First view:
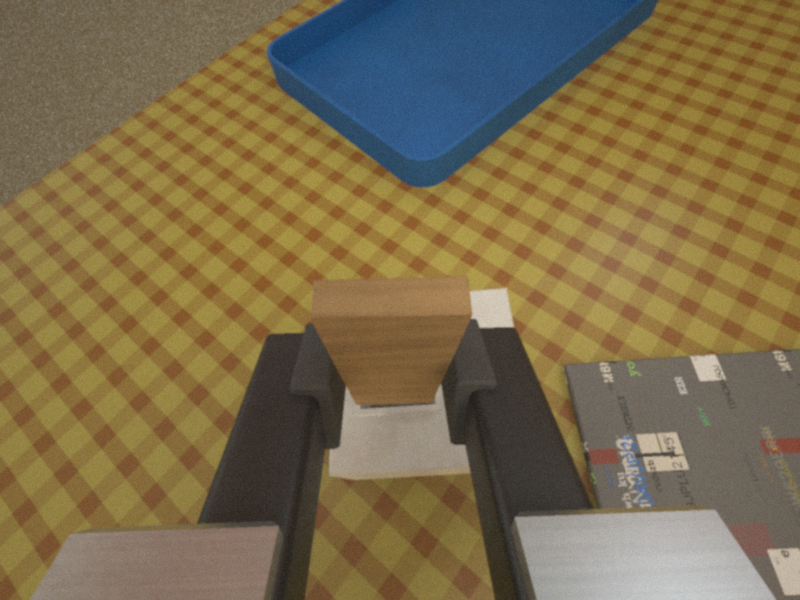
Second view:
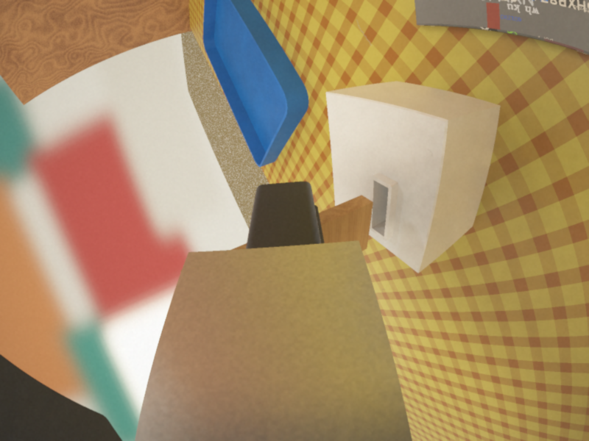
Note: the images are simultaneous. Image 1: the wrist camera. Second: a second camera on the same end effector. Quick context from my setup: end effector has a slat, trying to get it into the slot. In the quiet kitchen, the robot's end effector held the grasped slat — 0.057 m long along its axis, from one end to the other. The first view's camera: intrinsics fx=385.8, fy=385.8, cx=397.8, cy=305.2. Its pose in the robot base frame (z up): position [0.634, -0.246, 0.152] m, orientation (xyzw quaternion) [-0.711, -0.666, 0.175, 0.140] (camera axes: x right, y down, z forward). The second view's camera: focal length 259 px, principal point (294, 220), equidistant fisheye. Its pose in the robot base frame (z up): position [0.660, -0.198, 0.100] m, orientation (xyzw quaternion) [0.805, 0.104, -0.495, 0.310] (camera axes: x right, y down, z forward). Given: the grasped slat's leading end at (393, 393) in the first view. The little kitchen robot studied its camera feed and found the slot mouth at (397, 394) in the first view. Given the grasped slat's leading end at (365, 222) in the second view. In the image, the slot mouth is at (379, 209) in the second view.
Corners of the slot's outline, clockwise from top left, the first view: (359, 384), (433, 379), (435, 404), (360, 409)
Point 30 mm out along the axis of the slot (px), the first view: (387, 361)
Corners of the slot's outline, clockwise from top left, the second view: (373, 180), (388, 188), (384, 237), (371, 227)
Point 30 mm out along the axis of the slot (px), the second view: (307, 247)
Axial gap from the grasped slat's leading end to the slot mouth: 8.5 mm
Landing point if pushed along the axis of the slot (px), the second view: (382, 212)
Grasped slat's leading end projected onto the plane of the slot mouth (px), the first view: (396, 400)
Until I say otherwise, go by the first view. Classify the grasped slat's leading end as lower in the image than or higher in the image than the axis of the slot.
Lower
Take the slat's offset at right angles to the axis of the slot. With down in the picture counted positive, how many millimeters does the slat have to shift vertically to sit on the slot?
-1.8 mm
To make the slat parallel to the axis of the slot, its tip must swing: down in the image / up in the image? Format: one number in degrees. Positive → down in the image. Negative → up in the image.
1
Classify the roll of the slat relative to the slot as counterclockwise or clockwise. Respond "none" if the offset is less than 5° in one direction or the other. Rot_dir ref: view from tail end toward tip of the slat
none
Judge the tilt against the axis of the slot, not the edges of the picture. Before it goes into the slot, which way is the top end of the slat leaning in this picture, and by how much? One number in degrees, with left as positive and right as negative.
-4°
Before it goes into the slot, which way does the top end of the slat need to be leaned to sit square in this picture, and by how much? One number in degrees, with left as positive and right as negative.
4°
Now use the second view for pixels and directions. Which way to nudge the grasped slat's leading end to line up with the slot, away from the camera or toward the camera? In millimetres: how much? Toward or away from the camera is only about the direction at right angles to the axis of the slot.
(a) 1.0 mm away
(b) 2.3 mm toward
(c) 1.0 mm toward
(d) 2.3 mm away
a
